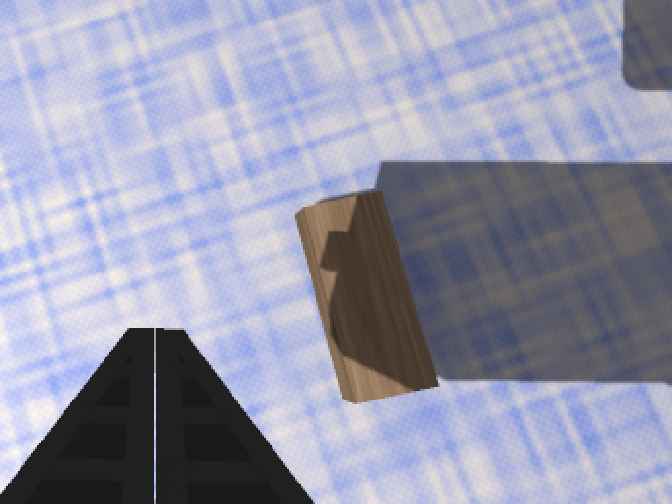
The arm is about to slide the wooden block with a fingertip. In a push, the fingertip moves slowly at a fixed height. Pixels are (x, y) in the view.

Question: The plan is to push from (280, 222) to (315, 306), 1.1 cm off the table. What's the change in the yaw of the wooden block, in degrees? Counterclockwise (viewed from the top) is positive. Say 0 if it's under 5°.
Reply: 0
